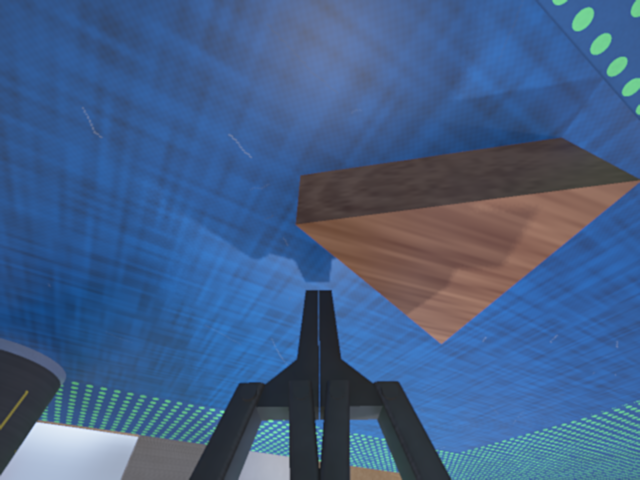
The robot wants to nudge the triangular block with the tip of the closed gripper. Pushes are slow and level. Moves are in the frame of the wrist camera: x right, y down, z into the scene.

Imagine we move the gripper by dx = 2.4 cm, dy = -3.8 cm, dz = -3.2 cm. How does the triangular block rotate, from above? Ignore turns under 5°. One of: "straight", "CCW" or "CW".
CW

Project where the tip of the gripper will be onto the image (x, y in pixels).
[399, 193]
